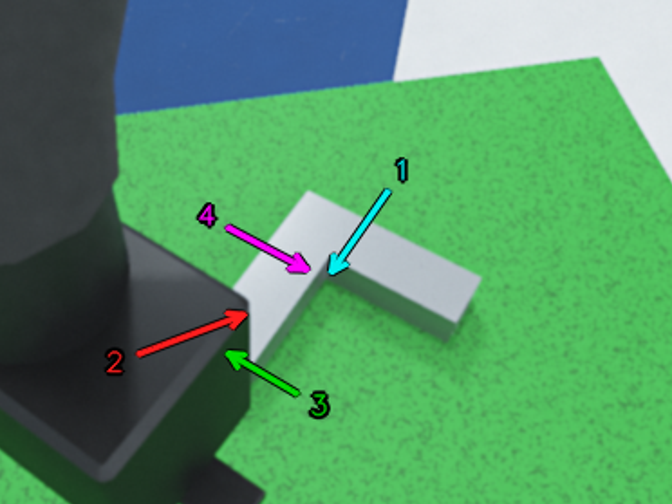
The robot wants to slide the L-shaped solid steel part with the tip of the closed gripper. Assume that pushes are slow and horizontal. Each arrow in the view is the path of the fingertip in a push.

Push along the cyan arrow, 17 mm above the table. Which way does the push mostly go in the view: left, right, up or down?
down

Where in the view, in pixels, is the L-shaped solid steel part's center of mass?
(328, 283)

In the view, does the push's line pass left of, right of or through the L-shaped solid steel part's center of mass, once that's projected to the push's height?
Through it

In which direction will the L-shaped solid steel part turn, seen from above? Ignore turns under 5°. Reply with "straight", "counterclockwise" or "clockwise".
straight
